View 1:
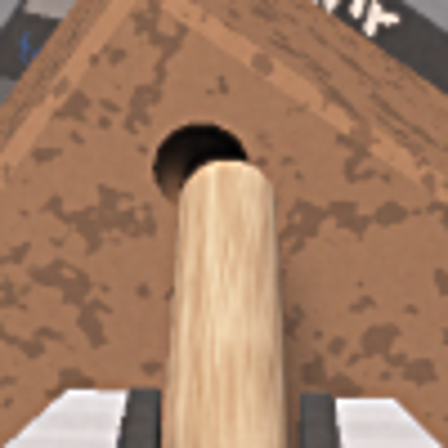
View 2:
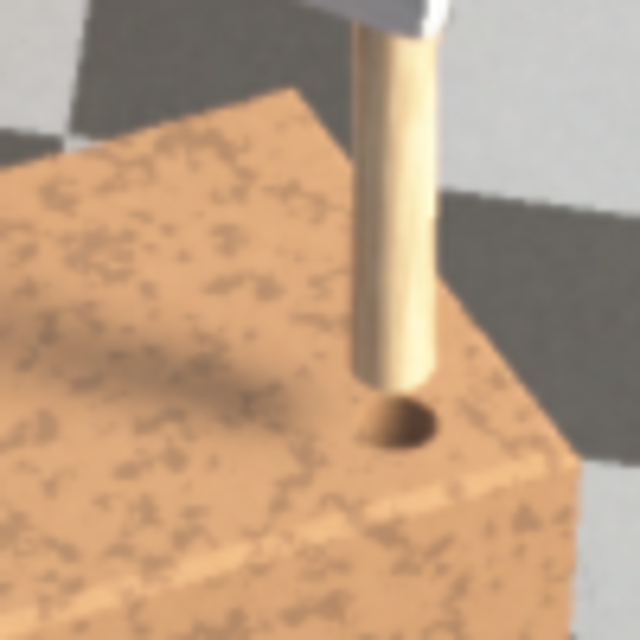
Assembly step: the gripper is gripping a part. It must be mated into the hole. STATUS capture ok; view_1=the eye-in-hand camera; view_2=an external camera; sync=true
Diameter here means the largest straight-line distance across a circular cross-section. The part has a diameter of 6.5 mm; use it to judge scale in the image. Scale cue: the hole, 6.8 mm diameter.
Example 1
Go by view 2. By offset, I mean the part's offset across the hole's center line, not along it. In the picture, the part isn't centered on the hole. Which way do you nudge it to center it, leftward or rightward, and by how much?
Rightward, 0.8 mm
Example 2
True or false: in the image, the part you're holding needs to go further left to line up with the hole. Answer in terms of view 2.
False
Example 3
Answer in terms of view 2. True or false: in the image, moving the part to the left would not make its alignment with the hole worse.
False
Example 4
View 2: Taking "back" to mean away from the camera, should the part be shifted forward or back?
back
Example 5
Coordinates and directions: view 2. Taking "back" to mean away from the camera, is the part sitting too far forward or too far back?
too far forward
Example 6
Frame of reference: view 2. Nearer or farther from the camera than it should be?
nearer
